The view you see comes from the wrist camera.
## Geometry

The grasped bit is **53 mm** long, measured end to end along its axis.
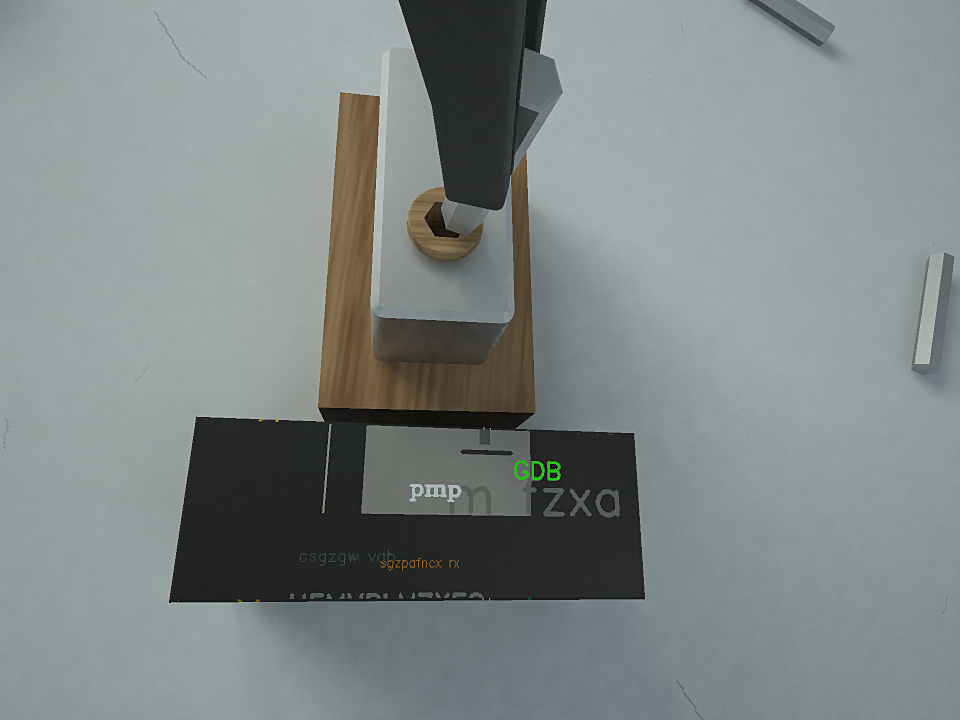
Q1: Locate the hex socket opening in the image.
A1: (446, 219)
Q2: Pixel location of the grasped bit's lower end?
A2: (461, 216)
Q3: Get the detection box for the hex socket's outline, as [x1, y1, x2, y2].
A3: [425, 201, 467, 237]
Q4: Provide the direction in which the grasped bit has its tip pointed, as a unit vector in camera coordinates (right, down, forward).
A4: [-0.21, 0.11, 0.97]
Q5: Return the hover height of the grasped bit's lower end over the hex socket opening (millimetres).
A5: 2.1
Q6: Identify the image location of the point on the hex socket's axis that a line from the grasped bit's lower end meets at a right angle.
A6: (447, 214)
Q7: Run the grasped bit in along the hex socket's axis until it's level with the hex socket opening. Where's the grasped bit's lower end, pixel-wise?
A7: (459, 221)
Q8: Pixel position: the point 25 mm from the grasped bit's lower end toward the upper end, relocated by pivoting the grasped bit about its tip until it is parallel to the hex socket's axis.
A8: (479, 145)
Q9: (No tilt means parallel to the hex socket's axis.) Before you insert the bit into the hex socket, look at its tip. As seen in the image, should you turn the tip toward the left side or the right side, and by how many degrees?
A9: The right side, 4 degrees
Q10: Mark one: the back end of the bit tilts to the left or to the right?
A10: right
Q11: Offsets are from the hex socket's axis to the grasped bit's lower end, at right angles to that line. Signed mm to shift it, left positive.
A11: 3.0 mm
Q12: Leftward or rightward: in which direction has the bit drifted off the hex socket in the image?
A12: Rightward
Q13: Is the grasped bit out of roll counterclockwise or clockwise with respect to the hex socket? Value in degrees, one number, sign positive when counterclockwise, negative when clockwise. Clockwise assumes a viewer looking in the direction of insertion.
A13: -14
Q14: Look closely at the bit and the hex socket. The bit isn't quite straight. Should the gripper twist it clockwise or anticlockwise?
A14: anticlockwise
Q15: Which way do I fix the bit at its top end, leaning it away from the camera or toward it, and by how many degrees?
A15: Away from the camera, 9°
